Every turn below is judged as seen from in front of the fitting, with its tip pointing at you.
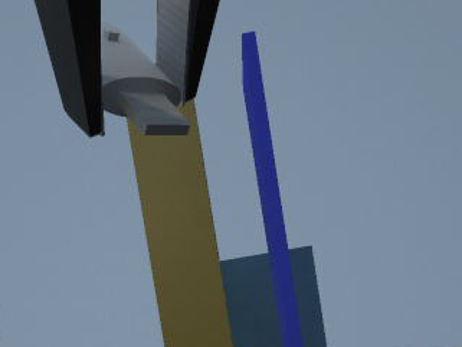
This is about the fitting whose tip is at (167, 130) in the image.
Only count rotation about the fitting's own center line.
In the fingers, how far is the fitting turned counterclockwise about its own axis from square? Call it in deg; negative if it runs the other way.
-16
